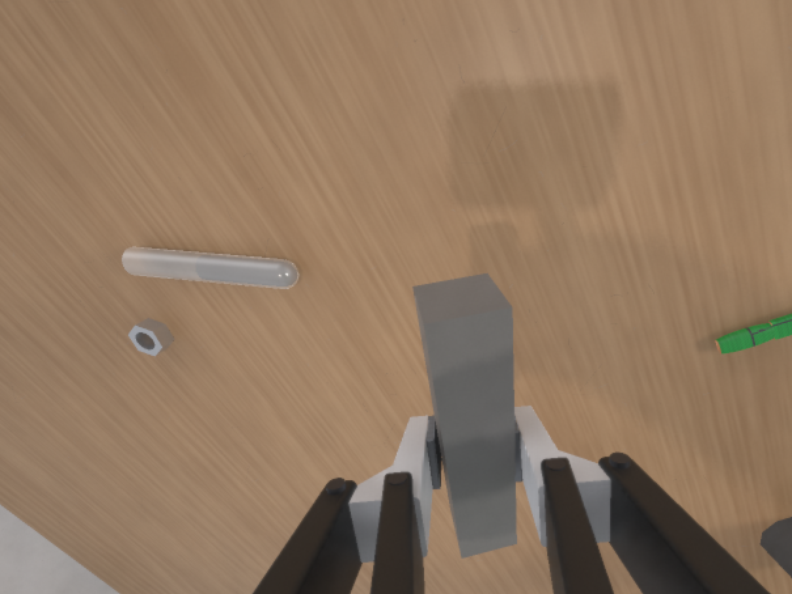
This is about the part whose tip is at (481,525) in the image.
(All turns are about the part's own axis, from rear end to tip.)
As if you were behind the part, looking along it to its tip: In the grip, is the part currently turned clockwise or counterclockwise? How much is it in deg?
counterclockwise, 10°
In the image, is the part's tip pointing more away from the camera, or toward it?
away
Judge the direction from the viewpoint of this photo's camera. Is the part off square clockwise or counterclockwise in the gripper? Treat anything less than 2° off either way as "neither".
counterclockwise
